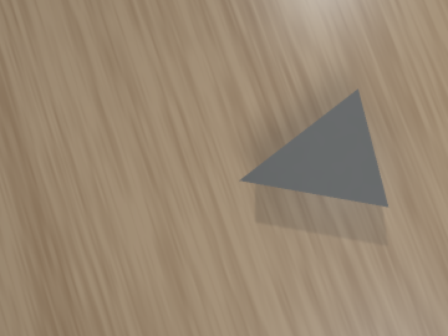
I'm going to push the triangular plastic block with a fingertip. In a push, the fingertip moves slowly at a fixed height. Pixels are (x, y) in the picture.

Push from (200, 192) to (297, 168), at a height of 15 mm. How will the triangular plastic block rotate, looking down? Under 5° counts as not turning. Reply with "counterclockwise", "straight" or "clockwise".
straight

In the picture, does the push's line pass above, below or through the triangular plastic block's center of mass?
Through it

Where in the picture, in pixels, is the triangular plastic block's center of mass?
(330, 159)
